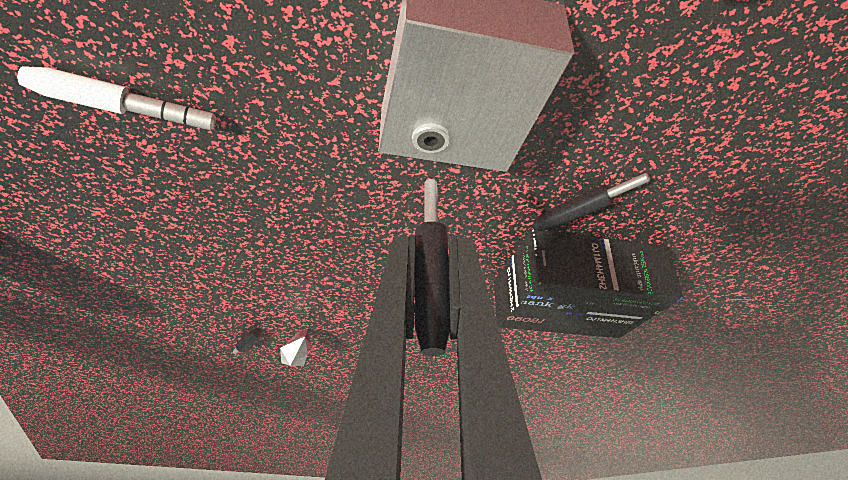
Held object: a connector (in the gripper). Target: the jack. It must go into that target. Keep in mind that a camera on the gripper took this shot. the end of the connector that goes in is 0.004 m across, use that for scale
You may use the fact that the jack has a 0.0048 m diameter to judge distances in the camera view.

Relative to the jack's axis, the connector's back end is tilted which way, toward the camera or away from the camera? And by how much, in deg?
0°

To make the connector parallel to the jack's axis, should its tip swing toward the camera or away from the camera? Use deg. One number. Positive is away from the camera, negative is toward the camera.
0

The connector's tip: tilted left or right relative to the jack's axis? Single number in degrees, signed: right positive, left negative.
-1
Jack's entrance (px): [430, 141]
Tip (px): [430, 181]
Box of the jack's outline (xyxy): [423, 136, 438, 146]
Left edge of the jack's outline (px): [423, 141]
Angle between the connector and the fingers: 14°
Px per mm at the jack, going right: 3.0
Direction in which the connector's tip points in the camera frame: [0.00, -0.86, 0.51]
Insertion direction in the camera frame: [0.01, -0.86, 0.51]
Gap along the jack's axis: 17.3 mm
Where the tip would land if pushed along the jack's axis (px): [430, 139]
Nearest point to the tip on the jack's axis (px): [430, 183]
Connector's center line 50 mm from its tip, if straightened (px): [430, 334]
